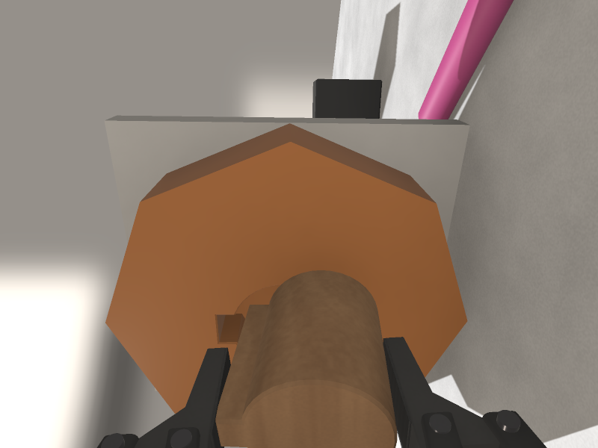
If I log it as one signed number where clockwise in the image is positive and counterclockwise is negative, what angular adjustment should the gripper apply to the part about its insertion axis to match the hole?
4°
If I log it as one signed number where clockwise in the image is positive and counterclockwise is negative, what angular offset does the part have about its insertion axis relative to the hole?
-4°
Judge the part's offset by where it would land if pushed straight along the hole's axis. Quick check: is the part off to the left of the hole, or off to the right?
It's off to the right.
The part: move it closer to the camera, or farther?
Farther
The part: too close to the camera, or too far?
Too close
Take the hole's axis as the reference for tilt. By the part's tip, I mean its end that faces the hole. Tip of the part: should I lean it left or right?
Left.
